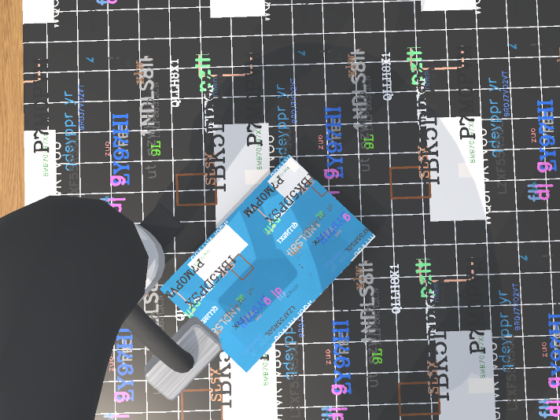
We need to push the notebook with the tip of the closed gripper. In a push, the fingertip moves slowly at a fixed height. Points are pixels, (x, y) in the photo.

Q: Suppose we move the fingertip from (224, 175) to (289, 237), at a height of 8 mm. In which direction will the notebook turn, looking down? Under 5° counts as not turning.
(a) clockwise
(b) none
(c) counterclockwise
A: a
